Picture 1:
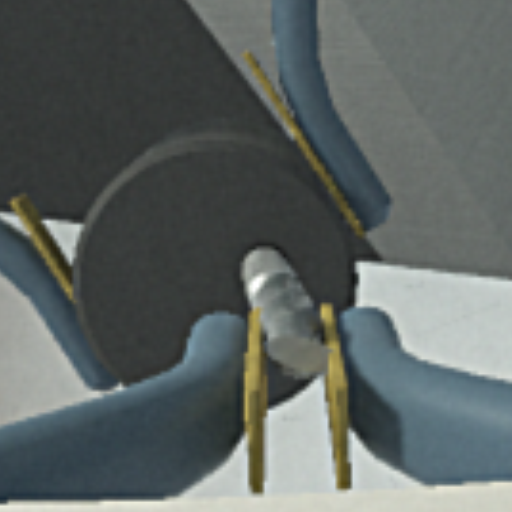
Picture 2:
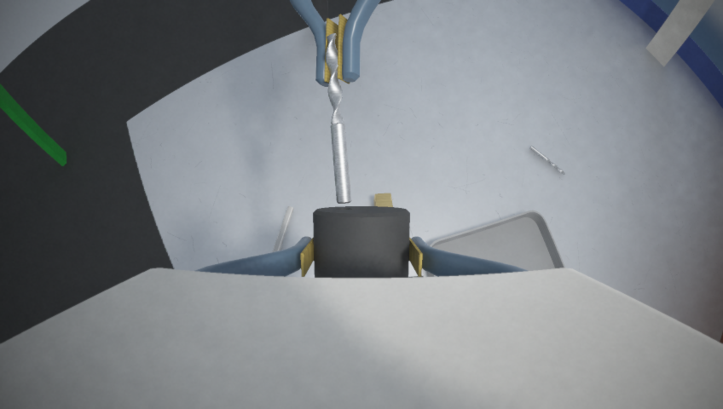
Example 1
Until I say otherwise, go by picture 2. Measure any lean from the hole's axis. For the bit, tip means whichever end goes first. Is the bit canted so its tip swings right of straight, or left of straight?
Right
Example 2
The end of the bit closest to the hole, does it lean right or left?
It leans right.
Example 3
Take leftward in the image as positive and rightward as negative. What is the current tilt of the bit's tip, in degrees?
-5°
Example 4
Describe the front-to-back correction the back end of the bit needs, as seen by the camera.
Leaning away from the camera
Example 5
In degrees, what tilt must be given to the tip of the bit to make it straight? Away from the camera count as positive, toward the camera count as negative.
-2°
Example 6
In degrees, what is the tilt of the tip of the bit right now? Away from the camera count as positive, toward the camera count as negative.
+2°
